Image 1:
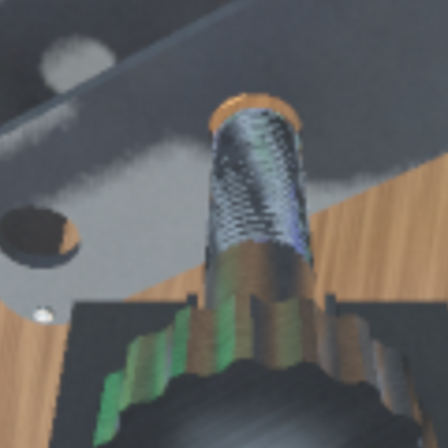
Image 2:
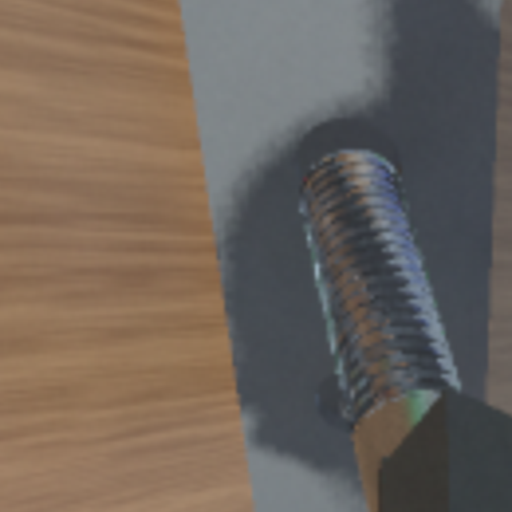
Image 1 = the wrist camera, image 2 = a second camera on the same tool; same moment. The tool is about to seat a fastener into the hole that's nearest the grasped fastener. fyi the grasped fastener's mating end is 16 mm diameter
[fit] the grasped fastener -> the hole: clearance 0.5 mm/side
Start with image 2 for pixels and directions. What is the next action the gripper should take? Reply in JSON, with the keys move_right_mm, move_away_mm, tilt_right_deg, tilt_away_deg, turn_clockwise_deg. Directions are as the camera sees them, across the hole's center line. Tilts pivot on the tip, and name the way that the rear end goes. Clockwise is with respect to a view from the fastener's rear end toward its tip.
{"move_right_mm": -0.5, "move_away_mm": -0.6, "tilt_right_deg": -13, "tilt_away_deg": -7, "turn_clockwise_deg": 0}

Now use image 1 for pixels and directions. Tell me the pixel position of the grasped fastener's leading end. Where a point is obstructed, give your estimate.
(257, 146)

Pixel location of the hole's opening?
(255, 132)

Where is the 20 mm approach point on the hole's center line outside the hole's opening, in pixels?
(254, 204)

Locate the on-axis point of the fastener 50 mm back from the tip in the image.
(259, 289)

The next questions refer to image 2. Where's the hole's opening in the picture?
(347, 165)

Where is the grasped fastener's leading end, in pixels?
(348, 187)

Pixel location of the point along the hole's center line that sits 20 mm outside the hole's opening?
(340, 238)

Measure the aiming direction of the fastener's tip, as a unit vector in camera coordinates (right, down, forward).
[-0.21, -0.75, 0.63]

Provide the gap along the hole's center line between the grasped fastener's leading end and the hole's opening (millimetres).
5 mm

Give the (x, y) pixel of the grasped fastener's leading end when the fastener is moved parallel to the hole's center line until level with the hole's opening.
(350, 169)

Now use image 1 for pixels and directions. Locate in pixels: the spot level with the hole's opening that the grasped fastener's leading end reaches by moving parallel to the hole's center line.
(257, 129)
